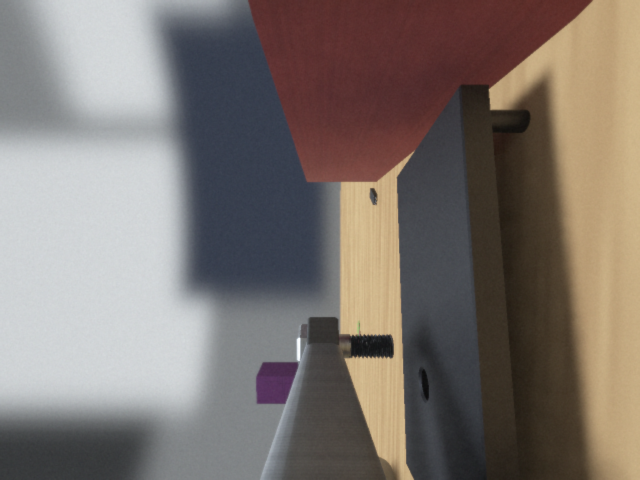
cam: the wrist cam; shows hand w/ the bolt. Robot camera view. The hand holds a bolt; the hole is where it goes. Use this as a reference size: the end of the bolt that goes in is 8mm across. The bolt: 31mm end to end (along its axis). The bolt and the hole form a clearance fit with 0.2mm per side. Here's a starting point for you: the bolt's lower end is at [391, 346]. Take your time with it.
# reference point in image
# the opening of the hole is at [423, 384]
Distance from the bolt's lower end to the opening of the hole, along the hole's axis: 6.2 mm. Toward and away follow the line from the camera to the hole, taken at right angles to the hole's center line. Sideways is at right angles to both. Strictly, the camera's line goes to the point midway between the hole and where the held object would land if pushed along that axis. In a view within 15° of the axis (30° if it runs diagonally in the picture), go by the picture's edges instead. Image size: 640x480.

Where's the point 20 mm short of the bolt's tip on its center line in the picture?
[331, 346]
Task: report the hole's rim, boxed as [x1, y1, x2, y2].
[419, 368, 428, 400]
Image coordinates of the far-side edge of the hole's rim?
[419, 383]
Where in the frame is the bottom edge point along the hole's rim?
[425, 400]
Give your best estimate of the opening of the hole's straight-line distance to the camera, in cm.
10.6 cm
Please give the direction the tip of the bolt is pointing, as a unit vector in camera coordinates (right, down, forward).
[1.00, 0.00, -0.01]
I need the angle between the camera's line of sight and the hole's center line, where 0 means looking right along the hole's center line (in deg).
74
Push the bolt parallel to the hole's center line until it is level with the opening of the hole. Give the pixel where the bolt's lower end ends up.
[410, 346]
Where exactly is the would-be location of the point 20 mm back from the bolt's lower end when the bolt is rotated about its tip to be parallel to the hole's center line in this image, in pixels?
[331, 346]
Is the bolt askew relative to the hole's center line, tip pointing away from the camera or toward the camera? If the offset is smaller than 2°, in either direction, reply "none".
none
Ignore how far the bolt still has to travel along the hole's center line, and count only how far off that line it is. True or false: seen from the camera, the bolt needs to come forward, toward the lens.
True
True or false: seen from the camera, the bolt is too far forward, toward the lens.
False
